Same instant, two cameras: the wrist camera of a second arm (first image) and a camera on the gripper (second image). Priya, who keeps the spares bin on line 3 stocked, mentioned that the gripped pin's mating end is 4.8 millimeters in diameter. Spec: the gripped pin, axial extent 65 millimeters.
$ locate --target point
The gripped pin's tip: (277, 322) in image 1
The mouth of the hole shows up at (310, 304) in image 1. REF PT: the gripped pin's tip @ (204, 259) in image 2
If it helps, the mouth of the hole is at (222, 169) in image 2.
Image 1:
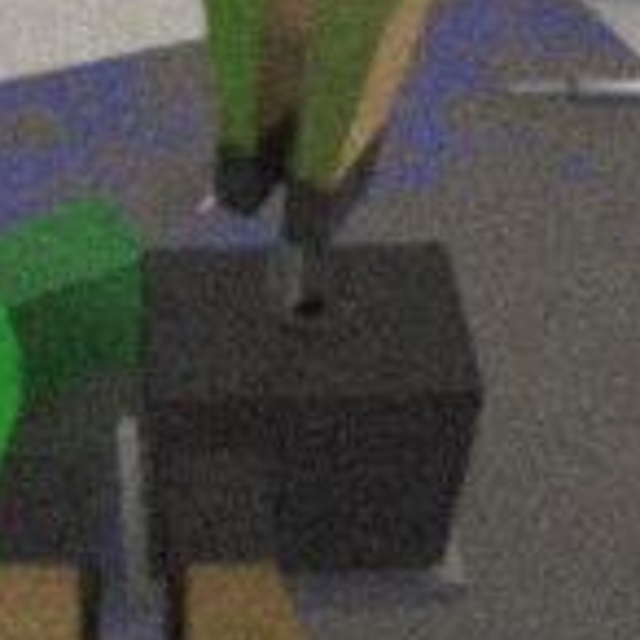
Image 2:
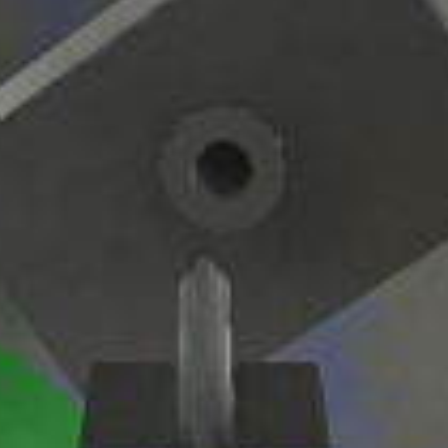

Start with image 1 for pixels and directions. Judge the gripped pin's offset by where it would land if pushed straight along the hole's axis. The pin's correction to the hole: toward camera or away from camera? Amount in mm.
Away from camera, 8 mm.

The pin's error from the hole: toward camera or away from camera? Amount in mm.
Toward camera, 8 mm.

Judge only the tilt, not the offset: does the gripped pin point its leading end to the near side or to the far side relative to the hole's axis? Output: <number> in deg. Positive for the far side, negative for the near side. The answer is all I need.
10.4

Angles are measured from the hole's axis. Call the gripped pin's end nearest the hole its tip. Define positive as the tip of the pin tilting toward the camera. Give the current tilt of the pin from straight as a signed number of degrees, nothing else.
-10.4
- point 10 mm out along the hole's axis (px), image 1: (315, 262)
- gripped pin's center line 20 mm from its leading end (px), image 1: (288, 251)
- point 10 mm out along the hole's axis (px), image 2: (214, 190)
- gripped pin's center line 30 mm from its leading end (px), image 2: (204, 399)
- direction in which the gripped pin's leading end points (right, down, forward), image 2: [0.00, -0.35, 0.94]
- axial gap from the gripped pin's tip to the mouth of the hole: 2 mm
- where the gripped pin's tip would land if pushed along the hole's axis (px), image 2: (206, 254)
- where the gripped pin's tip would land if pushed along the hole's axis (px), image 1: (276, 332)

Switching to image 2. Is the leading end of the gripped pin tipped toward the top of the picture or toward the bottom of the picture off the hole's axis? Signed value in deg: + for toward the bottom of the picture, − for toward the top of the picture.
-8.8

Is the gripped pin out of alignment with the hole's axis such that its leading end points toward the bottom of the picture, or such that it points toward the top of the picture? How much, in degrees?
up, 8.8 deg
